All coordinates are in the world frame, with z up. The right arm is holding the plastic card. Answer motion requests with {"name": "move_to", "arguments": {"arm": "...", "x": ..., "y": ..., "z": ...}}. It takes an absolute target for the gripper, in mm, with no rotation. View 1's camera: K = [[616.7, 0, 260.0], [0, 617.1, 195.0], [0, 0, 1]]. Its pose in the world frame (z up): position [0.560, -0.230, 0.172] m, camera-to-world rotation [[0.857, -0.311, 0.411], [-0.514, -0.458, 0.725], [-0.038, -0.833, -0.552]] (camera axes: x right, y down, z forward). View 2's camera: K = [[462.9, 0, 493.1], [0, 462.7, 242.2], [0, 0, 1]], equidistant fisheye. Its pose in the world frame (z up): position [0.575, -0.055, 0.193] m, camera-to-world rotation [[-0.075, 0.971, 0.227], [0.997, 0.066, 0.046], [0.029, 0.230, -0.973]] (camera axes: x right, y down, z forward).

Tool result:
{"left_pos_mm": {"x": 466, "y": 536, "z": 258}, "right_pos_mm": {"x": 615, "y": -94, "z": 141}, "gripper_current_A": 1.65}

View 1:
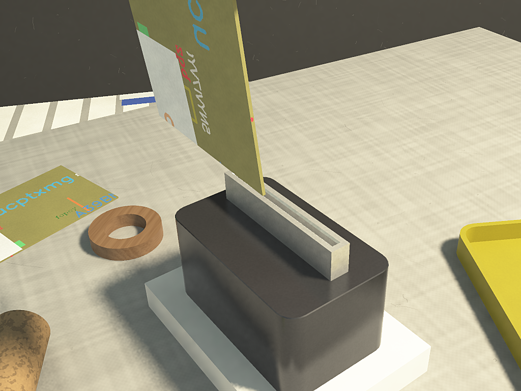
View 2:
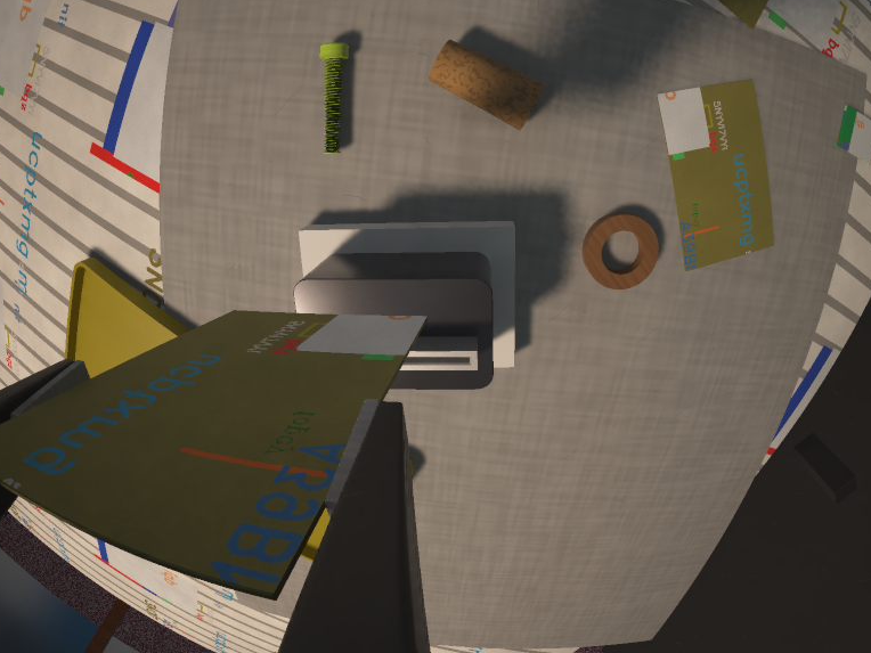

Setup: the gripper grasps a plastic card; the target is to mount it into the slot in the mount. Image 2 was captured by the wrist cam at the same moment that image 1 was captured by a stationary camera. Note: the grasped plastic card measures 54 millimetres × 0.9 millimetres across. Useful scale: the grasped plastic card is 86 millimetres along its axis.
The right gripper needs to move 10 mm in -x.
{"name": "move_to", "arguments": {"arm": "right", "x": 605, "y": -94, "z": 141}}
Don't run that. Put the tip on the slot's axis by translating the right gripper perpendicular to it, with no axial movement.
{"name": "move_to", "arguments": {"arm": "right", "x": 646, "y": -83, "z": 141}}
